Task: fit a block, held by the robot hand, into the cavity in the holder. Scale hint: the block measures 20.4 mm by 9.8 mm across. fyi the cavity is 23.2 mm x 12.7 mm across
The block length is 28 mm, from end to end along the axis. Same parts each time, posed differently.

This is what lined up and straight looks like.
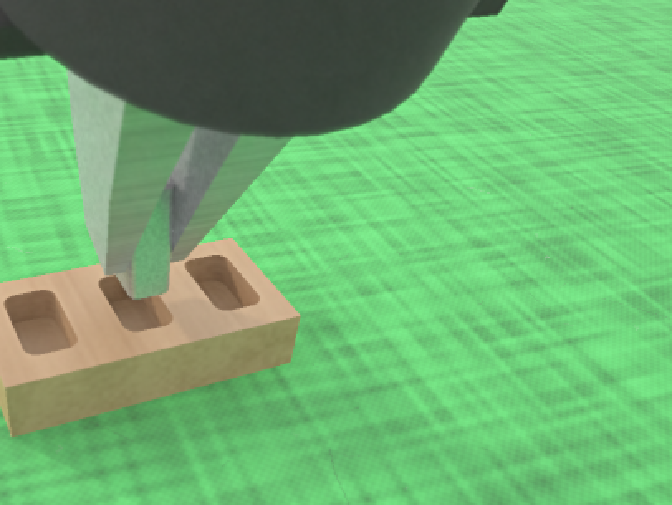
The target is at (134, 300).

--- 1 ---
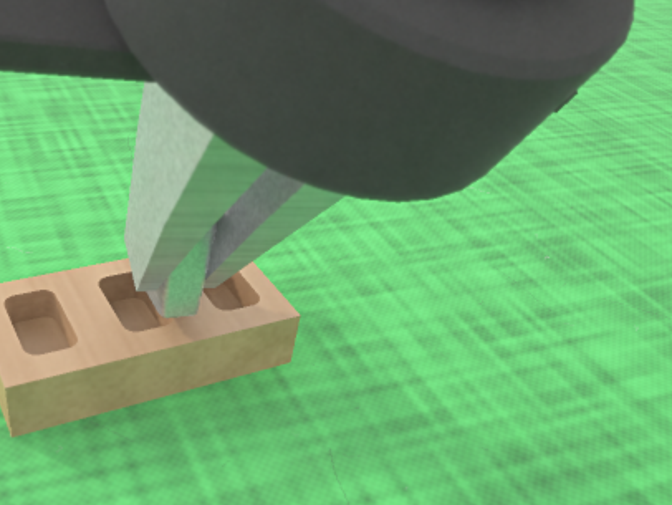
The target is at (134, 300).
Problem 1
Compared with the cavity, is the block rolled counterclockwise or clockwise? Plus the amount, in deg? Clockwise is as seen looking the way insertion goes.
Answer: 3.4° clockwise

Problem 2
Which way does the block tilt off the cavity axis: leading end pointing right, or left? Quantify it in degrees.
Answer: 6.0° left

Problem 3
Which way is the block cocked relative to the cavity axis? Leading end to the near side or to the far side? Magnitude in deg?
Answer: 3.0° to the near side

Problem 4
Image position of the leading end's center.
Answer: (165, 294)

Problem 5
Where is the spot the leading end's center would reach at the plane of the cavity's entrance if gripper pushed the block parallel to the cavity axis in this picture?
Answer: (165, 301)

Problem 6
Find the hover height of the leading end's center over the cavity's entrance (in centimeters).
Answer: 0.22

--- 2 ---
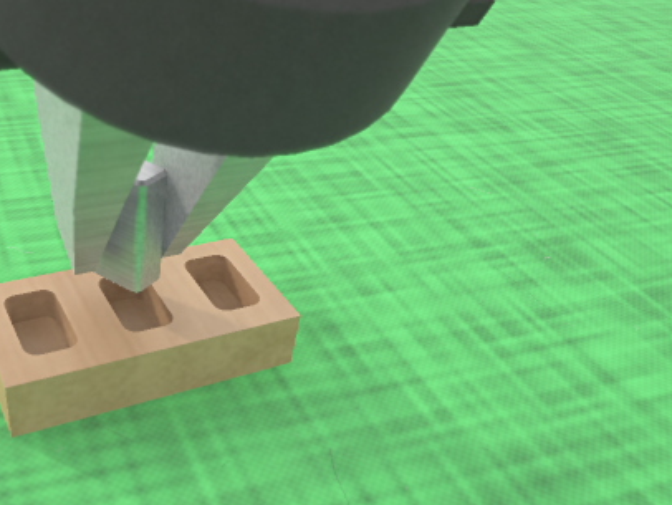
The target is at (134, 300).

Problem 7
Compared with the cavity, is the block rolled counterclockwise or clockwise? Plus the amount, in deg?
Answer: 30.0° counterclockwise

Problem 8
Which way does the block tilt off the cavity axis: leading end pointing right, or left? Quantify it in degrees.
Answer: 1.4° left

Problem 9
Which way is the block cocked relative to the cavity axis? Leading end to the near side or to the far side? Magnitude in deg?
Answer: 1.3° to the near side

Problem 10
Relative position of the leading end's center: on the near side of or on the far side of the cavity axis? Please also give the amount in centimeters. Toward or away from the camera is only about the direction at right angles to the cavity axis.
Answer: 0.17 cm to the far side

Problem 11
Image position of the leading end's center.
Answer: (116, 271)

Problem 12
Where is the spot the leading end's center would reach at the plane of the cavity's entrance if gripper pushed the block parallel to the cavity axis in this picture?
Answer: (116, 295)

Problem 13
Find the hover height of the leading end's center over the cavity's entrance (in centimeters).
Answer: 0.73

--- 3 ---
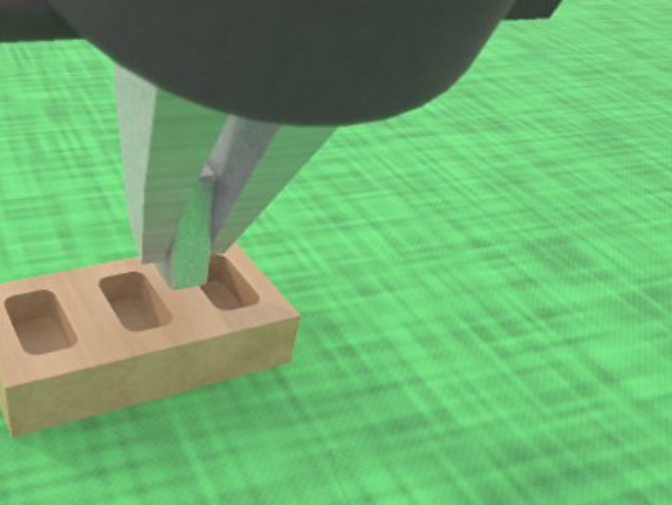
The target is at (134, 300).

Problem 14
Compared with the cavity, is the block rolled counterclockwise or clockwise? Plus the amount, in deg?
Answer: 2.6° clockwise

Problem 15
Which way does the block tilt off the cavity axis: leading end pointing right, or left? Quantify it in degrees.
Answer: 0.0°

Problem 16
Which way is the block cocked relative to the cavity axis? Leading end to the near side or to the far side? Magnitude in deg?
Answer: 0.1° to the near side

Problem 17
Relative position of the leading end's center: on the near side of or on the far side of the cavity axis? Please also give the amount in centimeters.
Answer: 0.35 cm to the far side

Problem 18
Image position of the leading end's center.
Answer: (174, 265)

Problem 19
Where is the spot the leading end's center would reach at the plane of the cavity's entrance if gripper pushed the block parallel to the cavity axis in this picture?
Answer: (172, 293)

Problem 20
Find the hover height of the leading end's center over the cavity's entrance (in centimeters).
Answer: 0.83

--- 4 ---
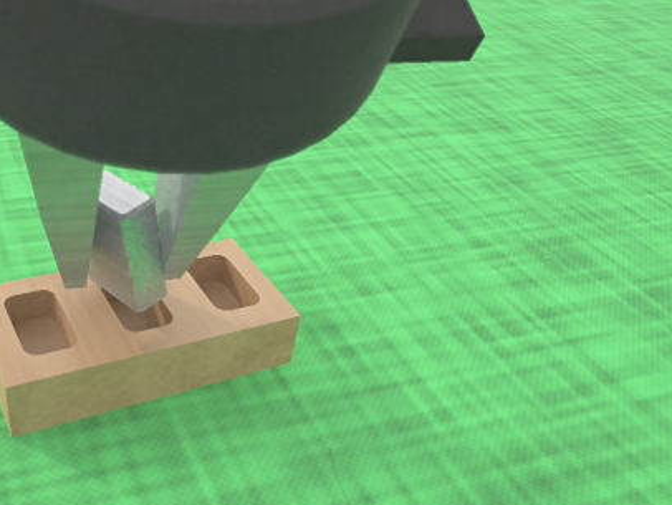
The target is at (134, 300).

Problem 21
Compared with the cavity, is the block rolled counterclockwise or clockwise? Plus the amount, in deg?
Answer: 19.1° counterclockwise

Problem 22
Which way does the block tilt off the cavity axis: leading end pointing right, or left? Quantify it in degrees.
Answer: 8.7° right

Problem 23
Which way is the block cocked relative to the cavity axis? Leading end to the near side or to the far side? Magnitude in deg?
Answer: 6.3° to the far side

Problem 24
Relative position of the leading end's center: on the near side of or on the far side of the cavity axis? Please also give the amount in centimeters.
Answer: 0.08 cm to the far side

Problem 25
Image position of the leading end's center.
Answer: (127, 286)

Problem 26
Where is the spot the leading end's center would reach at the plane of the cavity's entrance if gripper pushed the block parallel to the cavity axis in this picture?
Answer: (127, 298)

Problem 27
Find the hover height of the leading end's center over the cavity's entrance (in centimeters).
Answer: 0.35

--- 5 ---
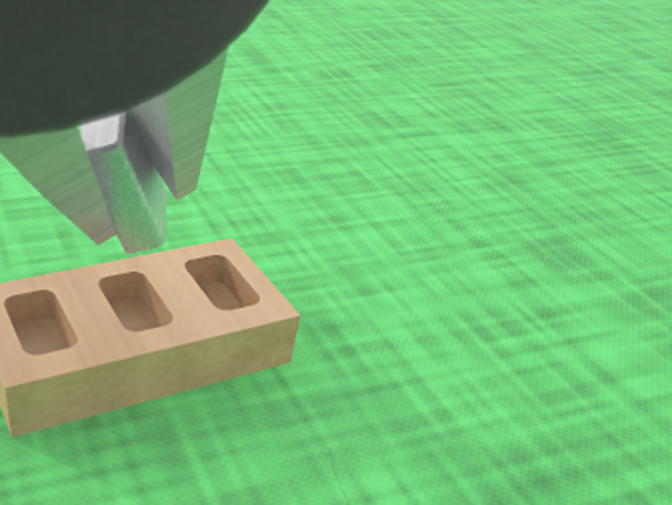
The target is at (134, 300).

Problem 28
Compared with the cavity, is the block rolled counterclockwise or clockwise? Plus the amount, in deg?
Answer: 25.7° clockwise

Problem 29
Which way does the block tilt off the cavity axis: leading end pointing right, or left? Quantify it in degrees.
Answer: 21.0° right

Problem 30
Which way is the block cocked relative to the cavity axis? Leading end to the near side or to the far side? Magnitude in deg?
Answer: 9.4° to the far side

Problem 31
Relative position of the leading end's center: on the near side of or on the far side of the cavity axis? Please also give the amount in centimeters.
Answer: 0.40 cm to the far side

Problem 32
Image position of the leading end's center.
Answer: (147, 222)

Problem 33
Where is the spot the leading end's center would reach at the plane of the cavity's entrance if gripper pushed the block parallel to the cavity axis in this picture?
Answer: (144, 290)

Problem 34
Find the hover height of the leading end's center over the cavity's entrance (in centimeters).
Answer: 1.96

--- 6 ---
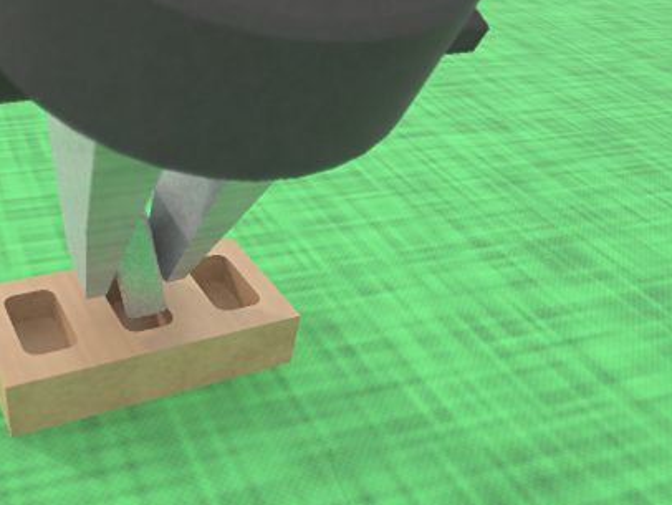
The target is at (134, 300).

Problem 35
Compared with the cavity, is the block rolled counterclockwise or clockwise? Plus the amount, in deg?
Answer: 13.1° clockwise

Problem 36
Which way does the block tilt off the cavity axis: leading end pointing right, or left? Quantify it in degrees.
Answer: 11.9° right

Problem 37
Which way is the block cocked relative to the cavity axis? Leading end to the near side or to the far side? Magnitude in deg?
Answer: 4.4° to the far side

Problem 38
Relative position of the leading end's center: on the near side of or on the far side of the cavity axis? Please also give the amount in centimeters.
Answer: 0.21 cm to the far side

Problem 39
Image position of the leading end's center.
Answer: (142, 290)

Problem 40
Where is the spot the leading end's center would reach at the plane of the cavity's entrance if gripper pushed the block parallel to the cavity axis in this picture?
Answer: (141, 295)

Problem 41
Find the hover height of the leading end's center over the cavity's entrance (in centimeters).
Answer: 0.14
